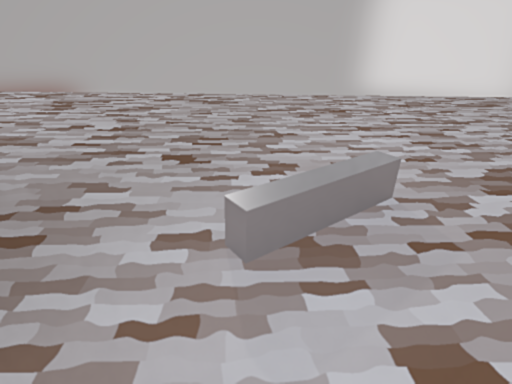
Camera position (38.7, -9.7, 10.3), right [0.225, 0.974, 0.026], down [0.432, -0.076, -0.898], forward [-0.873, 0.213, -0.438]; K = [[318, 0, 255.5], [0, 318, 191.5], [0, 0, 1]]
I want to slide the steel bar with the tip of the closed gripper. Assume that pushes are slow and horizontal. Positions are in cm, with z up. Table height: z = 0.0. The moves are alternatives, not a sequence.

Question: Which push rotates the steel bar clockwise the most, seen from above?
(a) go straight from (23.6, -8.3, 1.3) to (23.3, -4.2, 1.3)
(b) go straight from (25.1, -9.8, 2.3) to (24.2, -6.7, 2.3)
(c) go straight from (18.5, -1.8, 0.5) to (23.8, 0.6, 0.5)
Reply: (c)

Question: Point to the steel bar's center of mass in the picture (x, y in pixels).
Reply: (323, 196)

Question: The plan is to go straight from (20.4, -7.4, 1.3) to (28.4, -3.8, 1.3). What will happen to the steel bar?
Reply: It slides, and turns counterclockwise by about 40° (seen from above).

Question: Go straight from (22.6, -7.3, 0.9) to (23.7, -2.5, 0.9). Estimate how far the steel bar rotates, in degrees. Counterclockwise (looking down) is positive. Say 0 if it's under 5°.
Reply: 19

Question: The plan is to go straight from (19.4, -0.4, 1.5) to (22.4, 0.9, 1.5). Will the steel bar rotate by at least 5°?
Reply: Yes.

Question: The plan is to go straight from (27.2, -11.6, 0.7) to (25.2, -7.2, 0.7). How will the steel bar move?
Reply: It slides along with almost no turn.
